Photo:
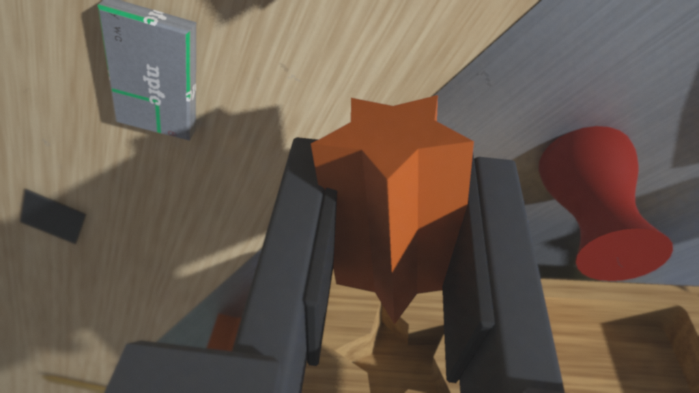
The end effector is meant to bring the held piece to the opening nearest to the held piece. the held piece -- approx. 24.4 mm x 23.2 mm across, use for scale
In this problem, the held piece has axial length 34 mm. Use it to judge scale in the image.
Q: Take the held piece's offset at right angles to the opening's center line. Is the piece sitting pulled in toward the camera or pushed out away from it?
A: Pushed out away from the camera, 4 mm.

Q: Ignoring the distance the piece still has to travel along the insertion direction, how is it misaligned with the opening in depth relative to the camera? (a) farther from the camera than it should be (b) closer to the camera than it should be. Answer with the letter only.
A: a

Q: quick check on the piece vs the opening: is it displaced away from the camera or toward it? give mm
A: away from the camera, 4 mm

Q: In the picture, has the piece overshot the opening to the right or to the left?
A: It has overshot to the left.

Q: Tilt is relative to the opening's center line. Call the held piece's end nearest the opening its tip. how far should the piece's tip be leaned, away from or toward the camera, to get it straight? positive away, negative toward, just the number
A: +5°

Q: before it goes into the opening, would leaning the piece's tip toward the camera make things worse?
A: yes

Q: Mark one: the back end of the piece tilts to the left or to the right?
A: left

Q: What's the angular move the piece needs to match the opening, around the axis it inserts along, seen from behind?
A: 18 degrees clockwise

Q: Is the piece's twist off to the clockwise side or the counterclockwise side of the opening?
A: counterclockwise
